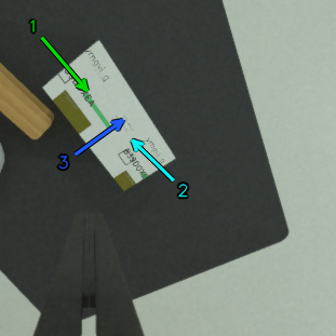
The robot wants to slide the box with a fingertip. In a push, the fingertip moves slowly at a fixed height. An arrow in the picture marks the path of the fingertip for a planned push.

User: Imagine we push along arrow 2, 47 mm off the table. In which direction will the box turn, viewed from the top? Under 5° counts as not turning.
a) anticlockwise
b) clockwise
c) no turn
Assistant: c
